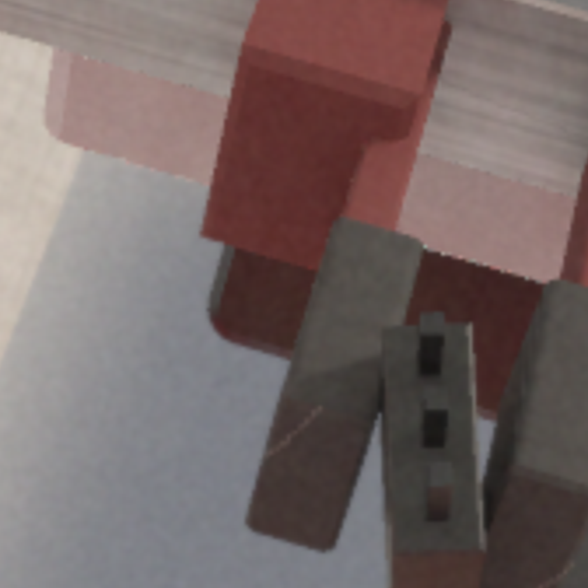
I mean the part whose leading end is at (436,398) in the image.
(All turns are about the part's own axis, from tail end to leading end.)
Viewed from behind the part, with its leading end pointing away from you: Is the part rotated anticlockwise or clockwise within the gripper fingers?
clockwise
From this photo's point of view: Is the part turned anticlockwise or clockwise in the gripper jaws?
anticlockwise
